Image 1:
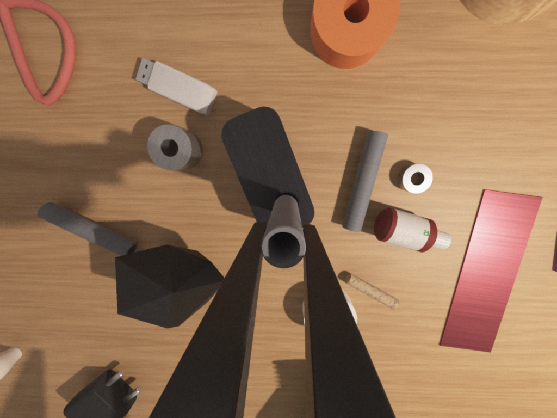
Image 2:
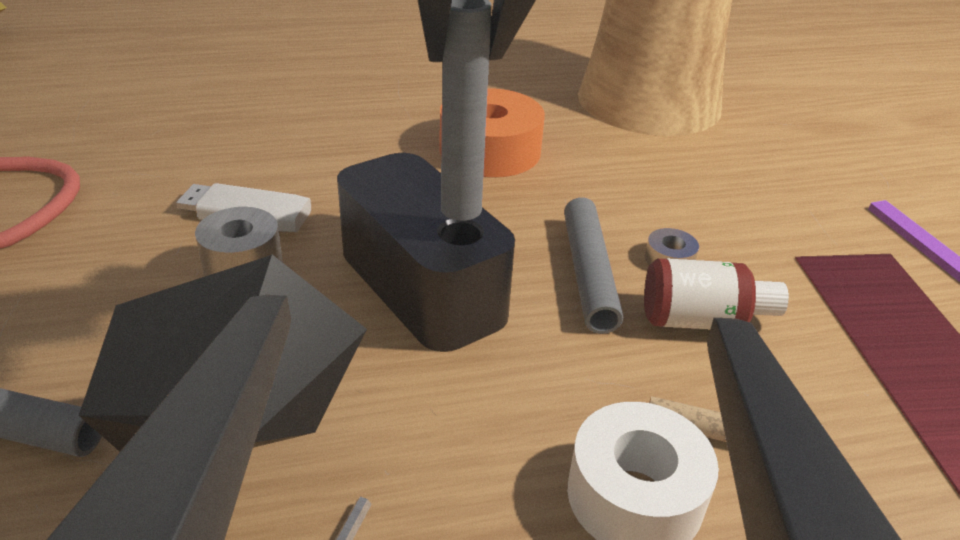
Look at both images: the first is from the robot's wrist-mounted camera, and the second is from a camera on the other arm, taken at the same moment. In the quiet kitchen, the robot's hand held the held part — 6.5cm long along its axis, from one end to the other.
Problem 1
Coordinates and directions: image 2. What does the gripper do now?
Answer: It's lined up and straight, so slide it straight in.
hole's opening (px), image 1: (286, 204)
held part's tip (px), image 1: (285, 206)
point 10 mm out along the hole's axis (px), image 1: (285, 207)
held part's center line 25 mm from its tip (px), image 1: (285, 217)
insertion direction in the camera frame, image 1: [0.03, -0.19, 0.98]
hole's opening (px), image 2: (460, 231)
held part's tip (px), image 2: (461, 208)
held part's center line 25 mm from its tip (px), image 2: (463, 137)
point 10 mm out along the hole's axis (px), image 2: (461, 205)
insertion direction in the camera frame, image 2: [-0.04, 0.79, 0.61]
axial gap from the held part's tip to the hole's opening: 9 mm
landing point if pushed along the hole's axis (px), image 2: (460, 231)
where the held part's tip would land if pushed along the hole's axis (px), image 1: (286, 204)
